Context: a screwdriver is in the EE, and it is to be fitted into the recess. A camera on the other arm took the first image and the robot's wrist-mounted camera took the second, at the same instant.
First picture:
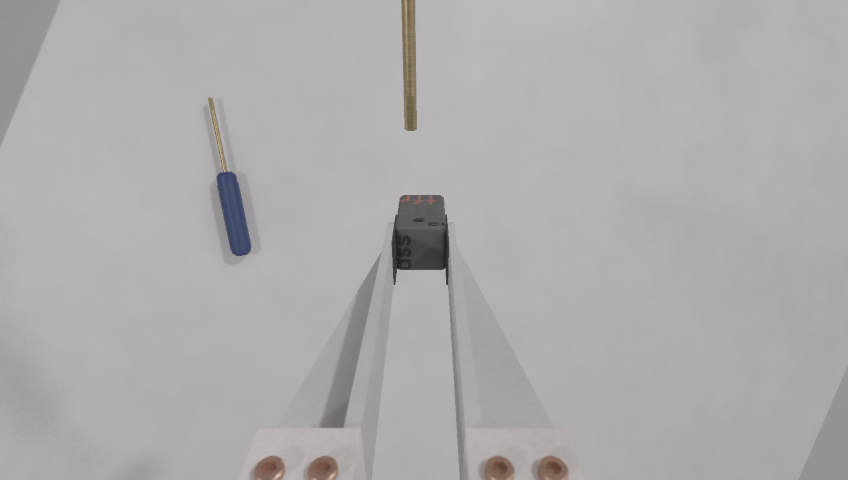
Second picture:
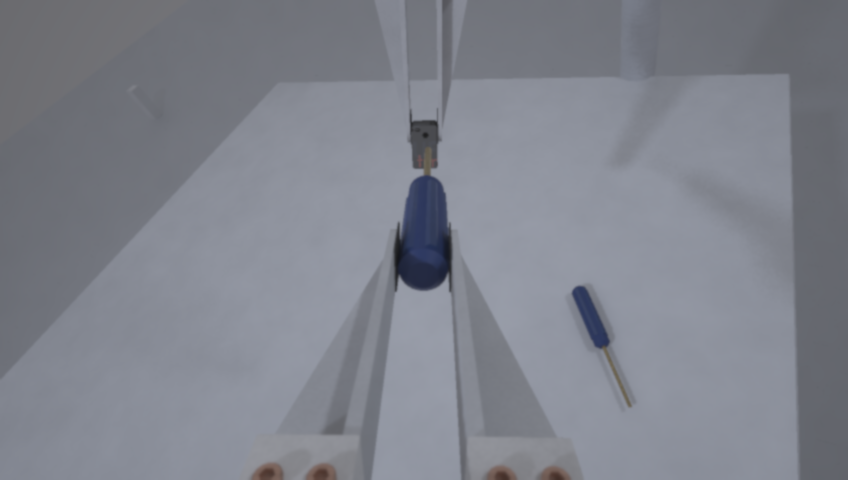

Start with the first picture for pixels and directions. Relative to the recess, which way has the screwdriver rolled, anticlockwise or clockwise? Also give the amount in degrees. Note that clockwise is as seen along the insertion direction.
Unclear from this view: probably between 14.0° clockwise and 24.0° anticlockwise. I'd look again from closer, or from another side.

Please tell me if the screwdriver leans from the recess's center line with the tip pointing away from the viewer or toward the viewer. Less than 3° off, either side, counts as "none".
none

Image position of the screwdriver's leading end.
(410, 130)

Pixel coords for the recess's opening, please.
(418, 219)

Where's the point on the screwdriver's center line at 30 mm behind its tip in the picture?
(408, 17)

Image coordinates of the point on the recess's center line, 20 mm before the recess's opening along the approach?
(417, 160)

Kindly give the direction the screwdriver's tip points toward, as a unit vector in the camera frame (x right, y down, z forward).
[0.00, 0.88, 0.48]

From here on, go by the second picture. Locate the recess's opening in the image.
(425, 135)

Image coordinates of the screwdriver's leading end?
(428, 149)

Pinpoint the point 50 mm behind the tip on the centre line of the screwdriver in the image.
(426, 180)

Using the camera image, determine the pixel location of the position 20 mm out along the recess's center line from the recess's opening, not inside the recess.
(425, 144)

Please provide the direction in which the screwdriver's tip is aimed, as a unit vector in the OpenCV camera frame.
[0.01, -0.48, 0.88]

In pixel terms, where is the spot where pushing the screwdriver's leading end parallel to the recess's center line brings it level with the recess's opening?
(428, 135)

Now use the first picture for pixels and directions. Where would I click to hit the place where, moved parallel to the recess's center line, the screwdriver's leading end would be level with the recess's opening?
(412, 219)
